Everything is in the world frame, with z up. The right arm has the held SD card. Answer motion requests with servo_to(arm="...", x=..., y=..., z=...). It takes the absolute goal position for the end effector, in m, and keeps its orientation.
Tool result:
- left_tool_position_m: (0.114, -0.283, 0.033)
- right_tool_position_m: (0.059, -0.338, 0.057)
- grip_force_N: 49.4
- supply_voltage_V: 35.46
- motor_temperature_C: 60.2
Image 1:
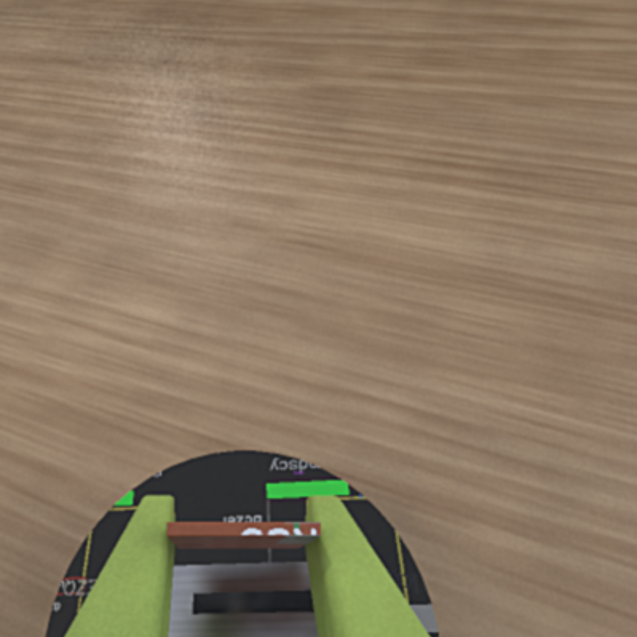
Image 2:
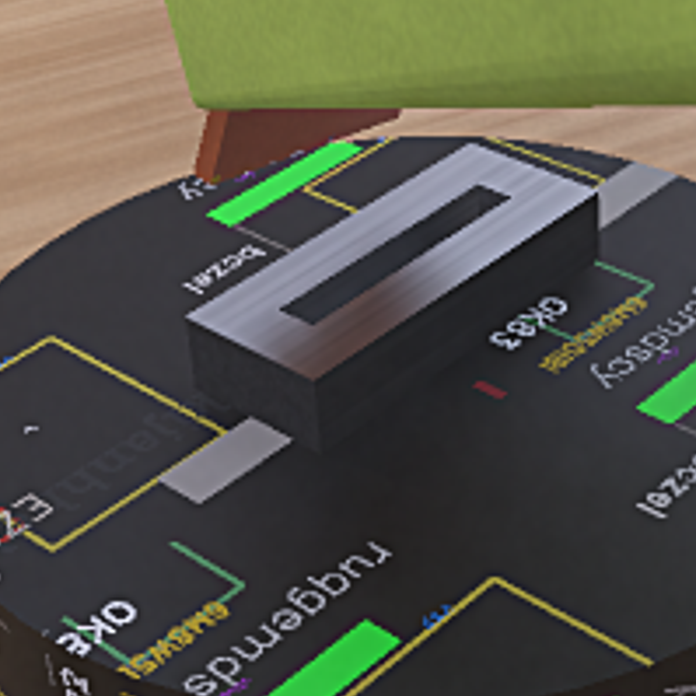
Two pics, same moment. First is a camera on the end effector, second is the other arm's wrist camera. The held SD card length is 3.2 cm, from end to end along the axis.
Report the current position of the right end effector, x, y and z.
(0.059, -0.338, 0.057)
